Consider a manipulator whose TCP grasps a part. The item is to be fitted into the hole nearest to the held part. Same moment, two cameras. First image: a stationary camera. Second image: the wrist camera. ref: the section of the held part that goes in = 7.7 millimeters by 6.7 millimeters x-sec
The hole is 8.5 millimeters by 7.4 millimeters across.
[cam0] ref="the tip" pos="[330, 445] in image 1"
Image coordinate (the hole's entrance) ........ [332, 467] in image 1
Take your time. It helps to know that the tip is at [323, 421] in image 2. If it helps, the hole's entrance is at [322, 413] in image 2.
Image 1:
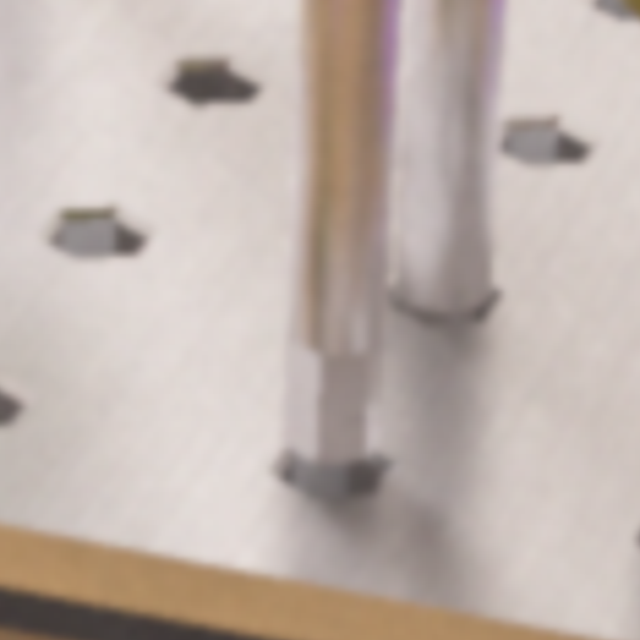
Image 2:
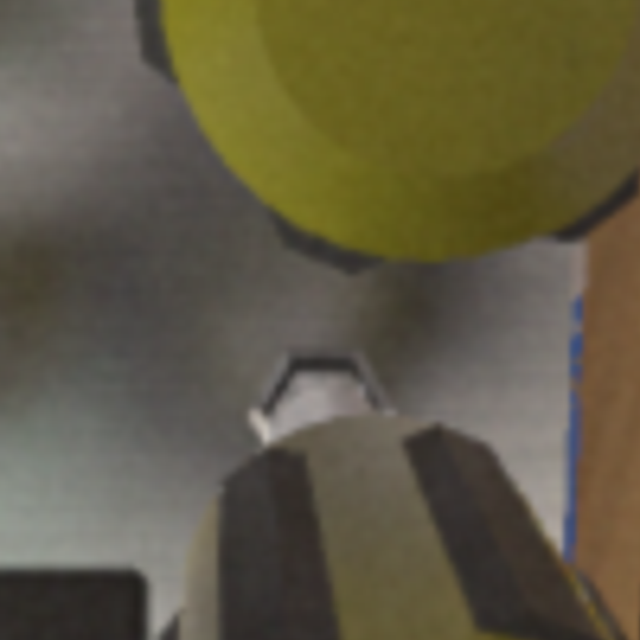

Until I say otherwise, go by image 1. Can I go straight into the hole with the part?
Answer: Yes. It's lined up and straight, so push it straight in.
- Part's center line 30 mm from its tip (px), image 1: [346, 94]
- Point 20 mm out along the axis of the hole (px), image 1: [342, 236]
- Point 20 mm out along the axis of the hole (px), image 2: [335, 464]
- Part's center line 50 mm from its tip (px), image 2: [362, 579]
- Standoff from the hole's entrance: 1.9 mm
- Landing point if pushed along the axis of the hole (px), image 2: [322, 416]
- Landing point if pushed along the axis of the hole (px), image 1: [329, 467]
